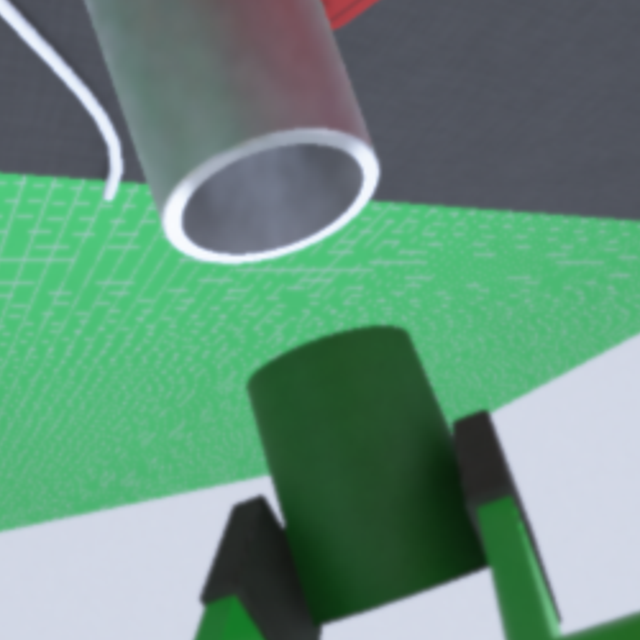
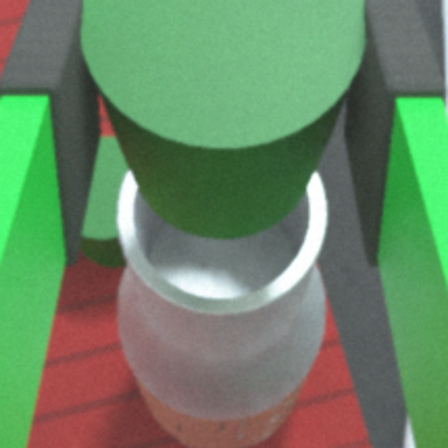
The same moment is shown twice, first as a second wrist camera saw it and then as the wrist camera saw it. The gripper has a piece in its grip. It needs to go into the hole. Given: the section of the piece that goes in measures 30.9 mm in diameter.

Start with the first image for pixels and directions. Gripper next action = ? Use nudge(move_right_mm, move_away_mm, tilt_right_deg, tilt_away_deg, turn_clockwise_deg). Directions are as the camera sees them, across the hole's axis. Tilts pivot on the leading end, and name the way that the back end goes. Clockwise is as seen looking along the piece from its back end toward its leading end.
nudge(0.2, 0.2, 0, 0, 0)
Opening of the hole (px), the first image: (274, 205)
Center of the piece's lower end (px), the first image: (329, 364)
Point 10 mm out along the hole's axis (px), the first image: (294, 261)
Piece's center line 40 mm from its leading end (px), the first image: (408, 593)
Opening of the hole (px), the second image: (222, 208)
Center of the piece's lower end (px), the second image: (223, 149)
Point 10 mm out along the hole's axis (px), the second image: (222, 189)
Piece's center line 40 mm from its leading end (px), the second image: (223, 15)
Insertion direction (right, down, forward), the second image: [-0.03, 0.44, 0.90]
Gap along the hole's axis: 28.3 mm
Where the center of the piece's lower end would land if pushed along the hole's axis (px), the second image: (222, 210)
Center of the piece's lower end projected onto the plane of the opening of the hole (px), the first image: (273, 205)

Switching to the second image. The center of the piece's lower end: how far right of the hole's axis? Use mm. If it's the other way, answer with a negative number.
+0.1
